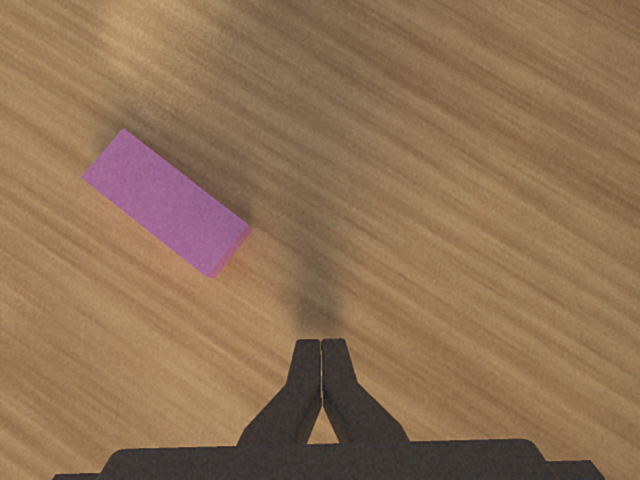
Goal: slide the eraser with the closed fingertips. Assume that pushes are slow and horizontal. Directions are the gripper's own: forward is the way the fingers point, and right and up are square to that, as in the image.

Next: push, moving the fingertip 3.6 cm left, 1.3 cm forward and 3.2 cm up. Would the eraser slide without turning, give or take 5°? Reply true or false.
true
